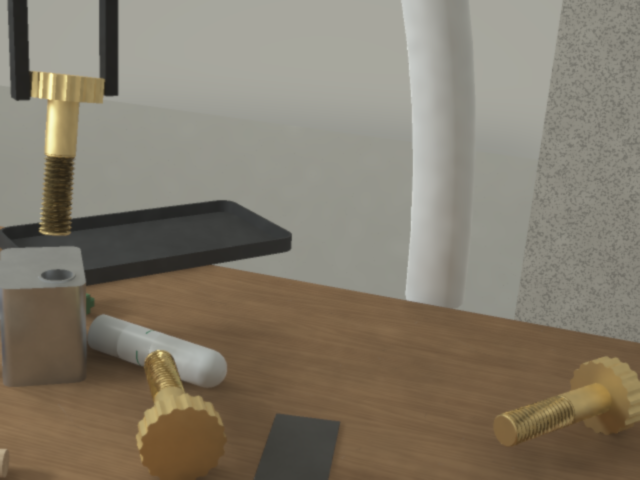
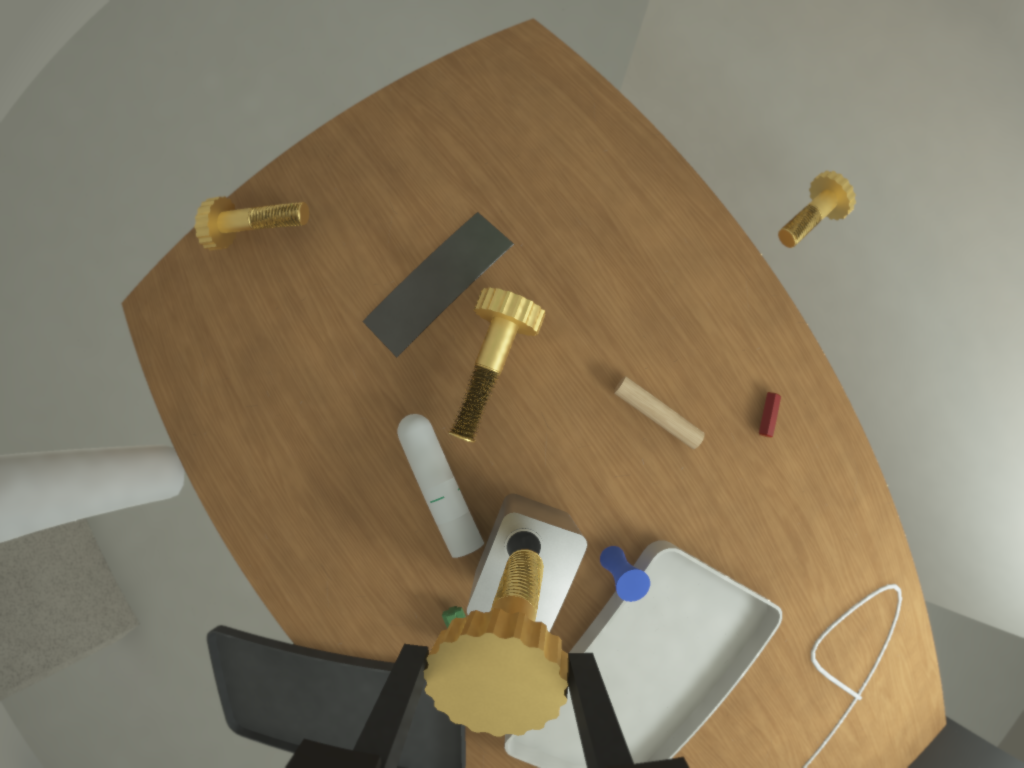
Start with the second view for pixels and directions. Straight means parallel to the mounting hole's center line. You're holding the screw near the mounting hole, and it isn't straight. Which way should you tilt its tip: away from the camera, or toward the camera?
away

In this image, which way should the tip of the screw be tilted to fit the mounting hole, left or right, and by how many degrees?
Left, 8.4 degrees

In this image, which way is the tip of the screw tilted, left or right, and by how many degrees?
Right, 8.4 degrees

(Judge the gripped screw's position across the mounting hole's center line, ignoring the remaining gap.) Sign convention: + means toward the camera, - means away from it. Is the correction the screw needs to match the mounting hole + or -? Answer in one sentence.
The correction is +.

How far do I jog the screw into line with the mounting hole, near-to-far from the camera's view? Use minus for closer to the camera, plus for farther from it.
-2 mm

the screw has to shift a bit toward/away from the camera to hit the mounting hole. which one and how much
toward, 2 mm
